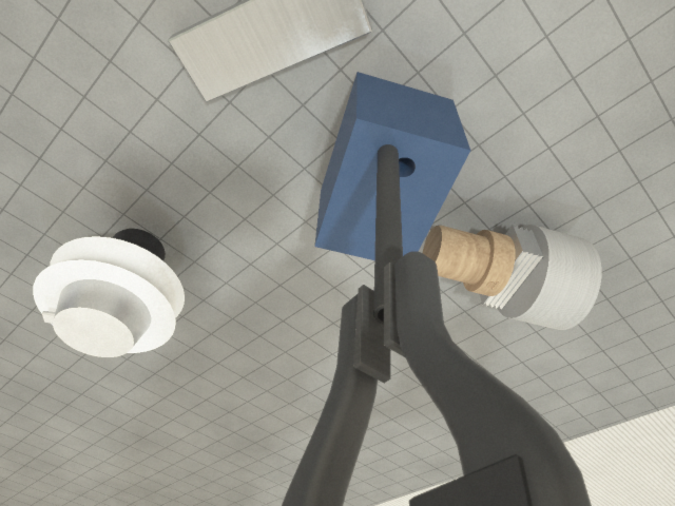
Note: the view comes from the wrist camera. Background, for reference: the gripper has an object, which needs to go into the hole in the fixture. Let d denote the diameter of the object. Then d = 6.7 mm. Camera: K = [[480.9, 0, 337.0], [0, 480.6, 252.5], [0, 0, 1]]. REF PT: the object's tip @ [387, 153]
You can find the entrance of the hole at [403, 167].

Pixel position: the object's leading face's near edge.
[386, 144]
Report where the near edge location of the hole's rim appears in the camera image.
[402, 157]
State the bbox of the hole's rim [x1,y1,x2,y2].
[392, 157, 415, 177]
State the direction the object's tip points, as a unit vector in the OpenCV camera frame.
[0.07, -0.65, 0.76]
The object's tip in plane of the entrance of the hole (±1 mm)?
yes
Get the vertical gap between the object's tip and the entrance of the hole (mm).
0.8
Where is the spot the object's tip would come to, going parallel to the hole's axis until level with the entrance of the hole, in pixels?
[387, 152]
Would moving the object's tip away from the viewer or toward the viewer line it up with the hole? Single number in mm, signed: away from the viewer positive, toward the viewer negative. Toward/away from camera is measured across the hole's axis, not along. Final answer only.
6.2
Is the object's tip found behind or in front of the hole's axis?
in front
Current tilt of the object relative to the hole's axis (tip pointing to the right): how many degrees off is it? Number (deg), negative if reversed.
2
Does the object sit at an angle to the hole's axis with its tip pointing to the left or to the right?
right
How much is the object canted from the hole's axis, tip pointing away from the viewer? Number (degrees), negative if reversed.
1
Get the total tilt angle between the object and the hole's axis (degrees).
2
